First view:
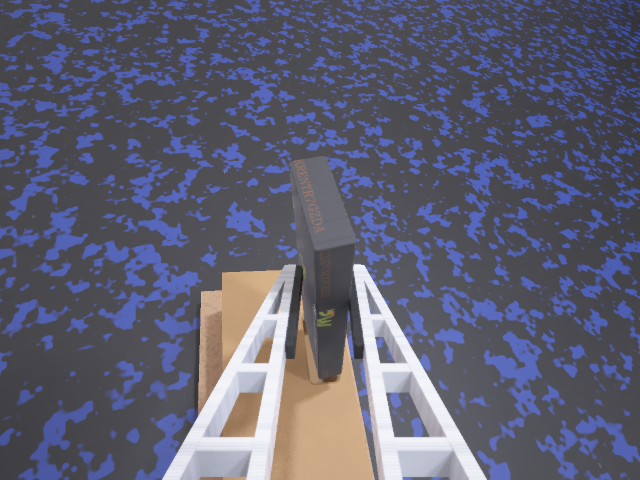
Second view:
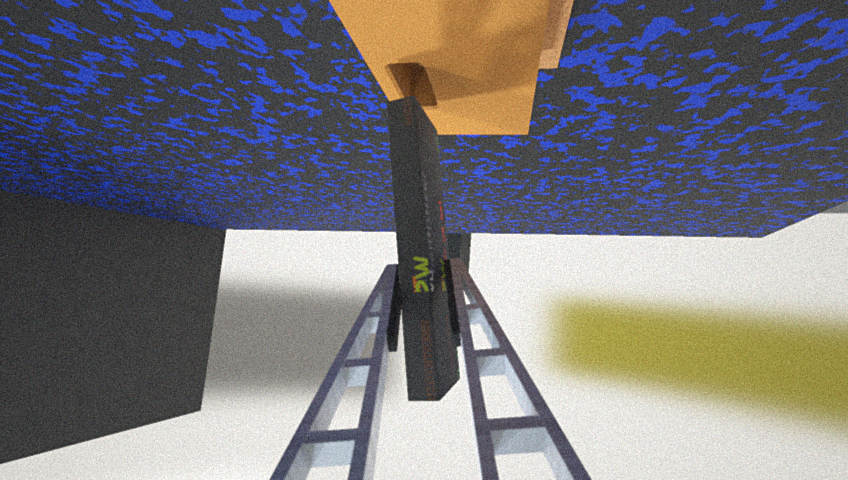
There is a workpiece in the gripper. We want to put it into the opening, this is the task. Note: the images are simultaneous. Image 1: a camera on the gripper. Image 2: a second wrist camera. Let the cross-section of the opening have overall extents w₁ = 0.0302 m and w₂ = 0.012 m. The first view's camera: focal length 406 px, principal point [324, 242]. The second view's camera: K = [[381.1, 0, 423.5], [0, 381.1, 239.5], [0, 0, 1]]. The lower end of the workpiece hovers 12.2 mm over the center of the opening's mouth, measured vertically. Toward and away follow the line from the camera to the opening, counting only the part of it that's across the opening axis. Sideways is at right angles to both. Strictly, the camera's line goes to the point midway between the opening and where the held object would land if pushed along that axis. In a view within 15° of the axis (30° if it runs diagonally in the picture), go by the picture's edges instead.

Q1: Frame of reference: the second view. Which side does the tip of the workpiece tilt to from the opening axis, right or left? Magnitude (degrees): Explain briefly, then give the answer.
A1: Tip at [413, 117]
50 mm back along its center line: [426, 262]
If it were straight, that would be at [400, 262]
The difference has a component of 24.8 px right
At about 3.07 px/mm, that's 24.8 / 3.07 = 8.1 mm
Its back end leans asin(8.1 / 50) = 9° that way, so its tip points left
So: left, 9°
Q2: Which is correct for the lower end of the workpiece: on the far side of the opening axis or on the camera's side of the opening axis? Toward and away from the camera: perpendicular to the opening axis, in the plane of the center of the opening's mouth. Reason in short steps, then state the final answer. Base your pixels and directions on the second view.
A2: The second view: tip at [413, 117], opening at [414, 89]
The first view: tip at [322, 343], opening at [319, 347]
Let g be the gap along the axis, d the offset away from the second view's camera, and s the offset to the right in the second view
s ≈ 0.6 mm
In the second view it looks 9.1 mm out along the axis: 0.88 g + 0.47 d = 9.1
In the first view it looks 1.7 mm out along the axis: 0.41 g + 0.89 d - 0.21 s = 1.7
Solving: g = 12.3 mm, d = -3.6 mm
So: camera's side
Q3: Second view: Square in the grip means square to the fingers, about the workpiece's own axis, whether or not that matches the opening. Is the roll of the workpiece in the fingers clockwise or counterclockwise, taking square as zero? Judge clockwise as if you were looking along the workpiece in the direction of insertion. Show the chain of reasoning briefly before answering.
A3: Across its tip, its midline runs from [400, 120] to [427, 114]
Square in the fingers, that would run from [400, 119] to [427, 116]
So it's rolled about 14° counterclockwise
So: counterclockwise
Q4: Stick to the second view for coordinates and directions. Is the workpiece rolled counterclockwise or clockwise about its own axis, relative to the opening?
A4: counterclockwise
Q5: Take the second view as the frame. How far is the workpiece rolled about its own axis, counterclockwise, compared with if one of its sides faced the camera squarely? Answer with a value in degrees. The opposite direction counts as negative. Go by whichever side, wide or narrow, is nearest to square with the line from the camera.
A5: 16
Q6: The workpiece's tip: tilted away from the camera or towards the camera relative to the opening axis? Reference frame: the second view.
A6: away
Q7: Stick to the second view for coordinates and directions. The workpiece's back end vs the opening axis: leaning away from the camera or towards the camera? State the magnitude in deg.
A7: towards, 3°
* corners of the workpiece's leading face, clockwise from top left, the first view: [303, 316], [325, 311], [342, 373], [318, 379]
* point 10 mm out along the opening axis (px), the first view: [323, 338]
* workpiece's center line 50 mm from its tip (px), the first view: [321, 283]
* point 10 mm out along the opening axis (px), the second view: [412, 115]
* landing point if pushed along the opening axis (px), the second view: [416, 84]
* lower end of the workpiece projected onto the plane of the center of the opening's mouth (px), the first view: [317, 355]
